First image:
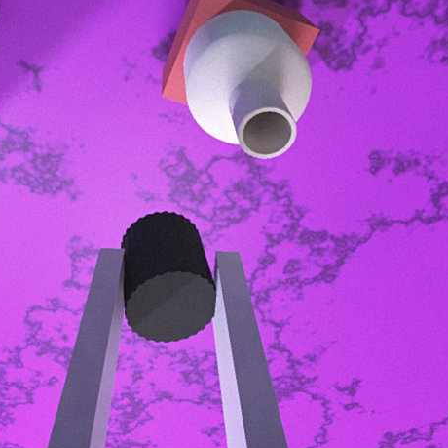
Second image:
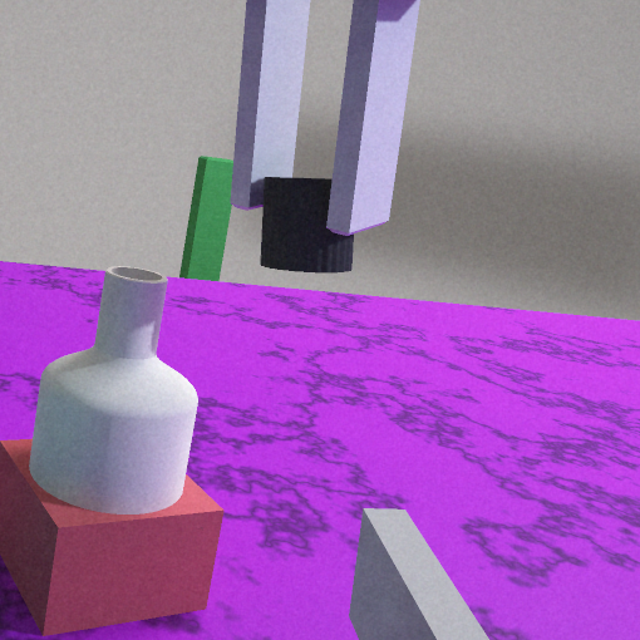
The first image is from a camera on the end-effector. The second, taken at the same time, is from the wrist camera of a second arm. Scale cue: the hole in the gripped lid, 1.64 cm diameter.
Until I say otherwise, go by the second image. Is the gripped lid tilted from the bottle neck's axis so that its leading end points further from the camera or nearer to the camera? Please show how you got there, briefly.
If it were straight, the gripped lid would be seen about 81° from end-on
It's seen about 84° from end-on
Its tail end leans 84 - 81 = 3° further from the camera, so its leading end points nearer to the camera
=> Nearer
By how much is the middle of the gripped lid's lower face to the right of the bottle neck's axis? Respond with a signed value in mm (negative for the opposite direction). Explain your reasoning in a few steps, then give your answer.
Leading end at (305, 266), bottle neck at (136, 273)
Gap along the axis ≈ 6.9 mm
Pushed straight on, it lands at (300, 295)
Its miss has a component of 164.6 px to the right
Scale that way ≈ 4.26 px/mm
Offset = 164.6 / 4.26 = 38.6 mm
=> 38.6
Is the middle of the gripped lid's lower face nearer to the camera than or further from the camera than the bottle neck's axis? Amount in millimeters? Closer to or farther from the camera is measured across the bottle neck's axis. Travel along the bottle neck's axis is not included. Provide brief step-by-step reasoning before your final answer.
The second image: leading end at (305, 266), bottle neck at (136, 273)
The first image: leading end at (160, 244), bottle neck at (267, 133)
Let g be the gap along the axis, d the offset away from the second image's camera, and s the offset to the right in the second image
s ≈ 38.6 mm
In the second image it looks 7.7 mm out along the axis: 0.98 g + 0.2 d - 0.02 s = 7.7
In the first image it looks 16.7 mm out along the axis: 0.51 g + 0.85 d + 0.15 s = 16.7
Solving: g = 6.9 mm, d = 8.7 mm
=> Further, 8.7 mm
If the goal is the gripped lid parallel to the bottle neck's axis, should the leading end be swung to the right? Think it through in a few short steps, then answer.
Leading end at (305, 266)
20 mm back along its center line: (309, 182)
If it were straight, that would be at (321, 183)
The difference has a component of 10.9 px to the left
At about 4.4 px/mm, that's 10.9 / 4.4 = 2.5 mm
Its tail end leans asin(2.5 / 20) = 7° that way, so its leading end points to the right
=> No
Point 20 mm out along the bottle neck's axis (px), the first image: (286, 178)
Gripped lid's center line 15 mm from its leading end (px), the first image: (168, 287)
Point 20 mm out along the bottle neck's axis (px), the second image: (149, 190)
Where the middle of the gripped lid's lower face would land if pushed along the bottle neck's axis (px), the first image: (161, 226)
